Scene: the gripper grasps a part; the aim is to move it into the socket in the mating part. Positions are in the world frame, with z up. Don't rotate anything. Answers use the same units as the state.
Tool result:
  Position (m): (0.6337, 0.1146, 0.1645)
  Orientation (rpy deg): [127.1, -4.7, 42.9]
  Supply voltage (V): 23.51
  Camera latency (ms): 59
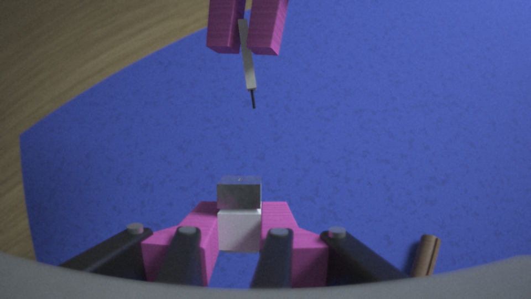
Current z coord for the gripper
0.1645
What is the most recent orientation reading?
[127.1, -4.7, 42.9]
